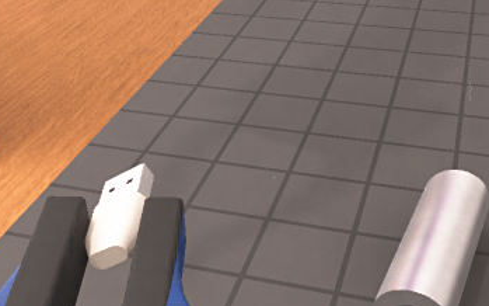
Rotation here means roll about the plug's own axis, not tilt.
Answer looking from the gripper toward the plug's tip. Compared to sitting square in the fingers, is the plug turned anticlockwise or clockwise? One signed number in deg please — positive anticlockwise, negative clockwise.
30.0
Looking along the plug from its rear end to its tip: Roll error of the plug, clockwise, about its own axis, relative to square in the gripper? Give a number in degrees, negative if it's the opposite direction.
-30.0
